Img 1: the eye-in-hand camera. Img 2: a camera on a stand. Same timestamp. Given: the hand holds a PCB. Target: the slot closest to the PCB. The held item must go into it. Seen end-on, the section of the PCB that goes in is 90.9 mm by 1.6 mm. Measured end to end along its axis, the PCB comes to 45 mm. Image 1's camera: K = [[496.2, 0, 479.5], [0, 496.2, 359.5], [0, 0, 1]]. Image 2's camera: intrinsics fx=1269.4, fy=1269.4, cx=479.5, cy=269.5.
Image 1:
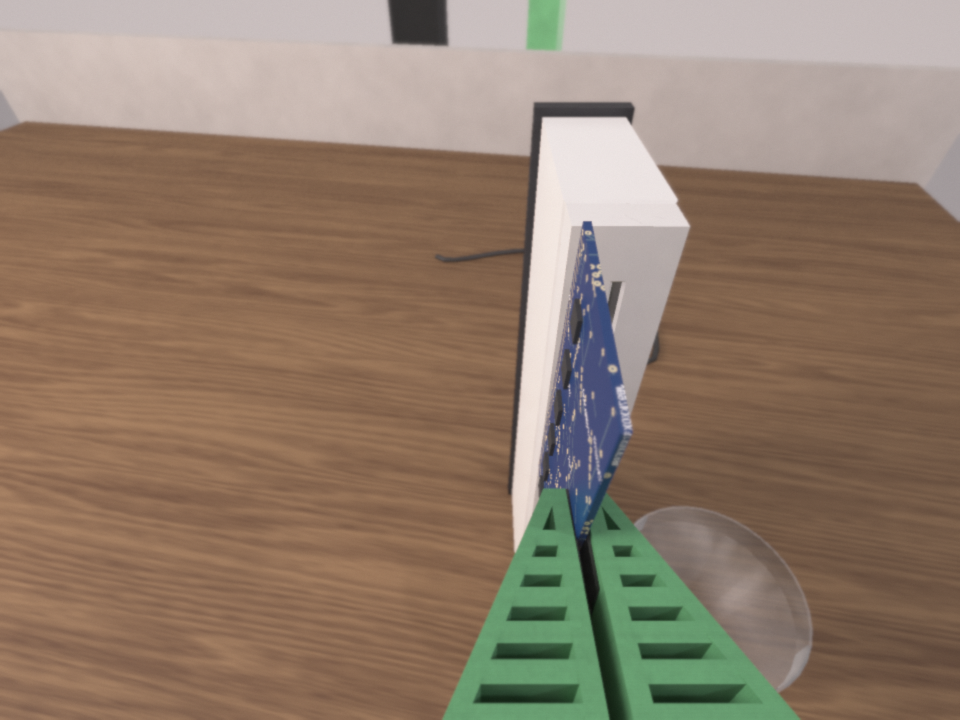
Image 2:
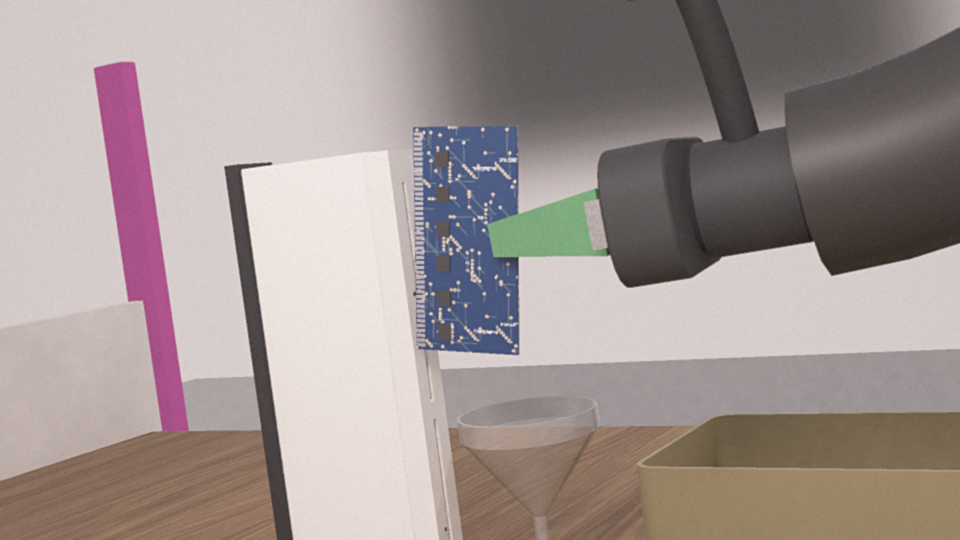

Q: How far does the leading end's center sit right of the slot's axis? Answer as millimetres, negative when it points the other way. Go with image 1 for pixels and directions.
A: -6.3
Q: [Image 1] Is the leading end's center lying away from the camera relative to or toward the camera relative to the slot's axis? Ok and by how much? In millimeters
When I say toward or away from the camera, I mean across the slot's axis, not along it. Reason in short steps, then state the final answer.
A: Image 1: leading end at (557, 375), slot at (588, 414)
Image 2: leading end at (415, 239), slot at (418, 292)
Let g be the gap along the axis, d the offset away from image 1's camera, and s the offset to the right in image 1
s ≈ -6.3 mm
In image 1 it looks -10.7 mm out along the axis: 0.77 g + 0.64 d + 0.02 s = -10.7
In image 2 it looks -21.8 mm across the axis (down is positive): 0.94 d - 0.33 s = -21.8
Solving: g = 7.4 mm, d = -25.4 mm
=> toward, 25.4 mm
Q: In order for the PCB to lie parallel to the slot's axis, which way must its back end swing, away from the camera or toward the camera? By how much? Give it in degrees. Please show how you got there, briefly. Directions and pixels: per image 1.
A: If it were straight, the PCB would be seen about 45° from end-on
It's seen about 52° from end-on
Its back end leans 52 - 45 = 7° away from the camera, so its leading end points toward the camera
=> toward, 7°
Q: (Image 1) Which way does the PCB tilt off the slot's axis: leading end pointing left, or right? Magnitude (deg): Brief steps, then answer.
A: Leading end at (557, 375)
20 mm back along its center line: (563, 445)
If it were straight, that would be at (567, 439)
The difference has a component of 4.5 px left
At about 4.53 px/mm, that's 4.5 / 4.53 = 1.0 mm
Its back end leans asin(1.0 / 20) = 3° that way, so its leading end points right
=> right, 3°
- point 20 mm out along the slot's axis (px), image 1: (599, 472)
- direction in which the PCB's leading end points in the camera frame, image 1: [0.03, -0.77, 0.64]
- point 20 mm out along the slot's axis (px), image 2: (462, 288)
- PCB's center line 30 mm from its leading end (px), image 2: (484, 240)
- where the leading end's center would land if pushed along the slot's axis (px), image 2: (399, 240)
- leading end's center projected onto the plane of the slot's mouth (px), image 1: (554, 356)
